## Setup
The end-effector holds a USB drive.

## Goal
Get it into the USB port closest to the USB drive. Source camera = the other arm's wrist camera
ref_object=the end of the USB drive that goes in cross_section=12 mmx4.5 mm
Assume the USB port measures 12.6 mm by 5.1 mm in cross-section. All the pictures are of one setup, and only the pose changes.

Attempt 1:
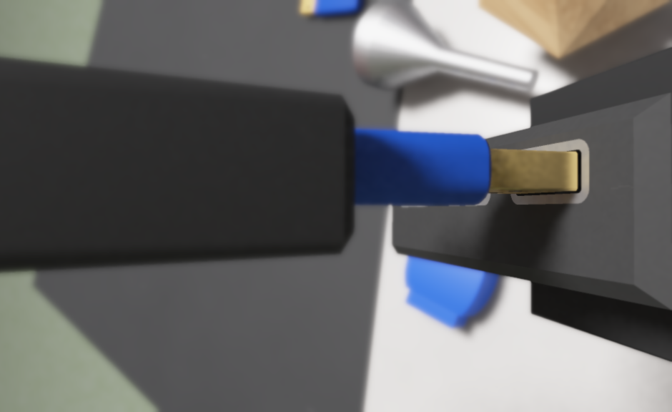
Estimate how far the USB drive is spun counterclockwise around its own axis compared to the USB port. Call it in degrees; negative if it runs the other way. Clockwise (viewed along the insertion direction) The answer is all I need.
0
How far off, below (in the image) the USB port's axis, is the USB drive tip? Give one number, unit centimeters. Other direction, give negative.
0.00
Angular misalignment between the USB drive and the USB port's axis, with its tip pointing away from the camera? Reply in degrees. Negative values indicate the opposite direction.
0
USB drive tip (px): [544, 174]
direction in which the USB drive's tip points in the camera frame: [0.97, 0.01, 0.23]

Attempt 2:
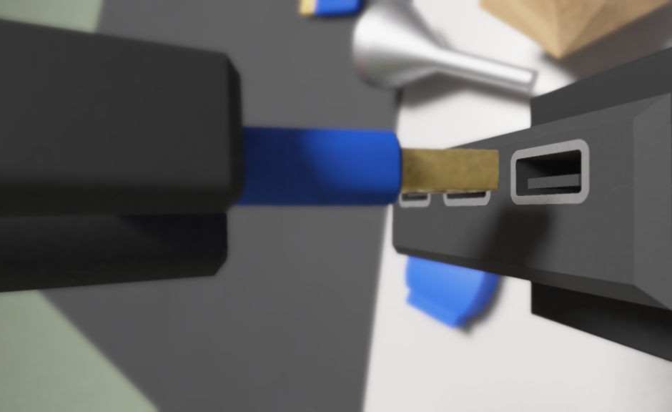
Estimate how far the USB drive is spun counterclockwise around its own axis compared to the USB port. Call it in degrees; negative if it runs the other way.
0
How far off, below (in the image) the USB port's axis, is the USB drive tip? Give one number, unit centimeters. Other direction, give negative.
0.01
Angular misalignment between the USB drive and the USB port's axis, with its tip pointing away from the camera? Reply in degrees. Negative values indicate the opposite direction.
0
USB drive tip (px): [471, 173]
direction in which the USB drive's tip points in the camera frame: [0.97, 0.00, 0.23]

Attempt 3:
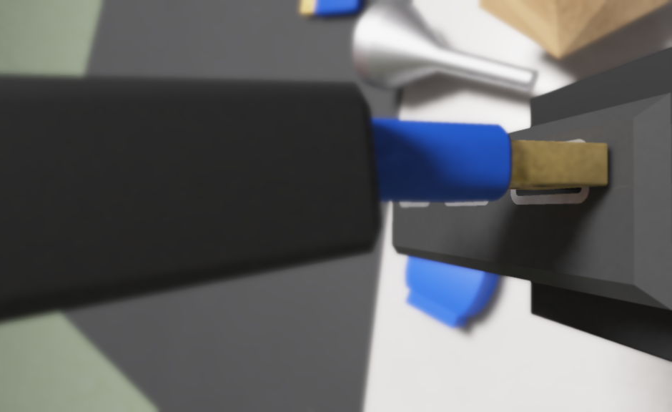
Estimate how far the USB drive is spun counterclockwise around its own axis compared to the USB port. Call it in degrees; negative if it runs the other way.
0
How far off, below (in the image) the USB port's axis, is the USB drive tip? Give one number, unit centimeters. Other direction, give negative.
-0.08
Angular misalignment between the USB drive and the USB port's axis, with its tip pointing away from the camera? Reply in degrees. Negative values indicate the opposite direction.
-2
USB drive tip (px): [571, 168]
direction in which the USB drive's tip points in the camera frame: [0.98, 0.01, 0.19]

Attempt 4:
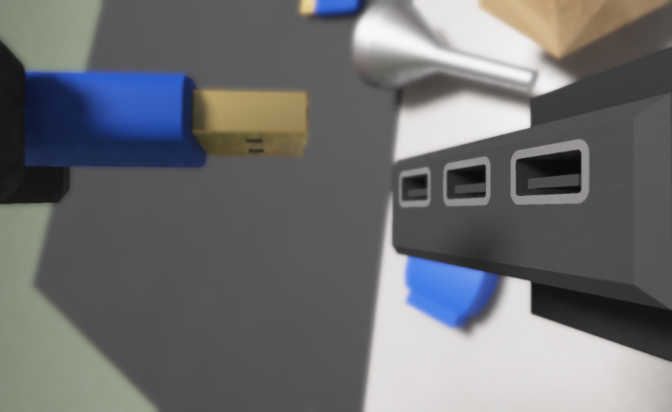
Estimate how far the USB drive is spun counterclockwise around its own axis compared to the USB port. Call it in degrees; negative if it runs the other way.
5
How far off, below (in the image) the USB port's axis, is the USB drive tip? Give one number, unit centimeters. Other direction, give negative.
-0.47
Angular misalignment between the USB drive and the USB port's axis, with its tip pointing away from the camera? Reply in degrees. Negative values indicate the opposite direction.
-10
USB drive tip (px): [305, 127]
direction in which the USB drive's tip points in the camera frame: [1.00, 0.01, 0.06]

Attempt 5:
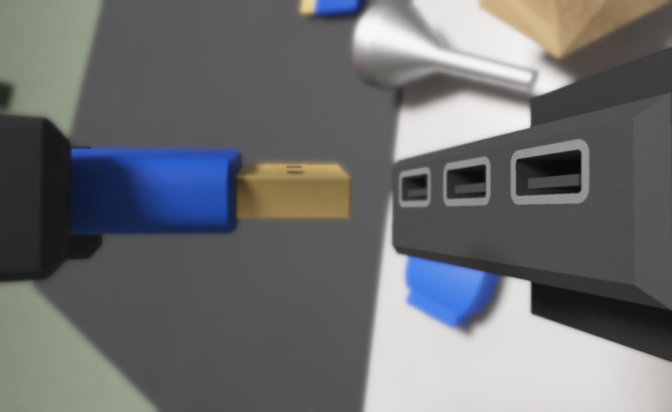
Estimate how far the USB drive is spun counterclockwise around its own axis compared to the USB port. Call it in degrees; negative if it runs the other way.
-11
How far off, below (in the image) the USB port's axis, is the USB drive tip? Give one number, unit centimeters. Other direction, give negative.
0.22
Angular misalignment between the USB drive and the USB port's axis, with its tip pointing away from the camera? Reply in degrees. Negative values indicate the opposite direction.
-10
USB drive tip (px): [344, 189]
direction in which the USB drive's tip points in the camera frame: [1.00, 0.00, 0.07]

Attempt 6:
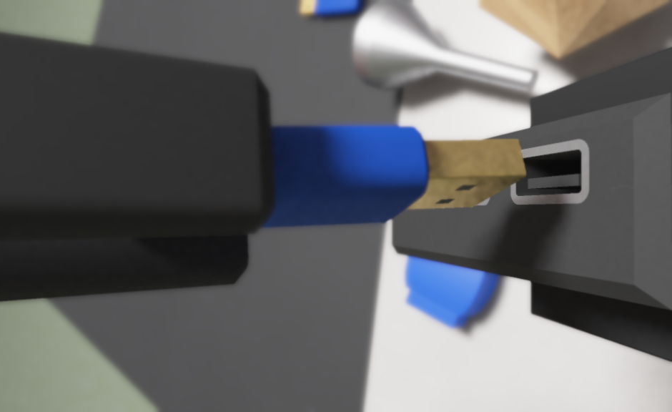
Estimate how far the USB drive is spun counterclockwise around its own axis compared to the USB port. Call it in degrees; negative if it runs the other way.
16
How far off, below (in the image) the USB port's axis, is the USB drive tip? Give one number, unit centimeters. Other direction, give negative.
0.02
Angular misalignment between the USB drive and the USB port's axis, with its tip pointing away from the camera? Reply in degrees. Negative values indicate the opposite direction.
0
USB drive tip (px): [495, 175]
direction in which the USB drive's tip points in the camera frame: [0.97, -0.03, 0.23]
